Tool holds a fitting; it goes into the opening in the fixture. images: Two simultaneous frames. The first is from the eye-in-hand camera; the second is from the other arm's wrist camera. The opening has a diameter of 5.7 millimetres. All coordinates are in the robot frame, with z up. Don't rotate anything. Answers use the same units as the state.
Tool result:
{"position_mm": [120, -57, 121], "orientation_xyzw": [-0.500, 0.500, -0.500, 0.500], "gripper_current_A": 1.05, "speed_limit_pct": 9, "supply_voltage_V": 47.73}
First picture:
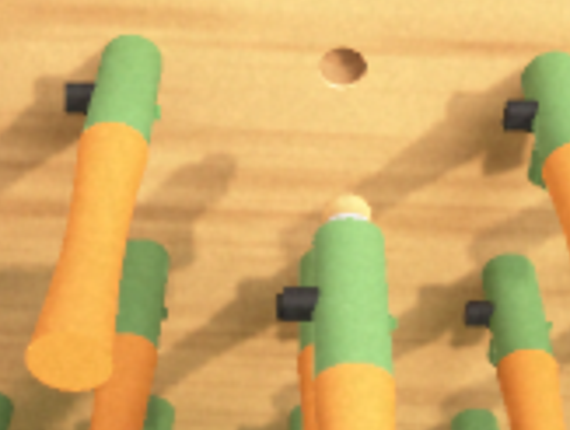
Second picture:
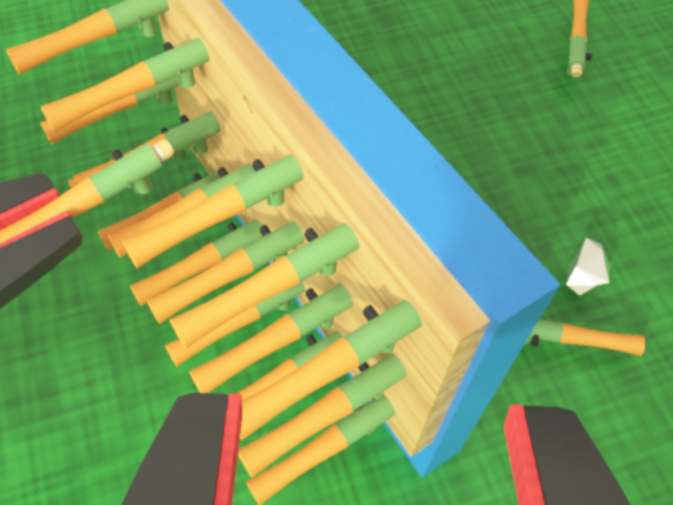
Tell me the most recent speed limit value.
9%
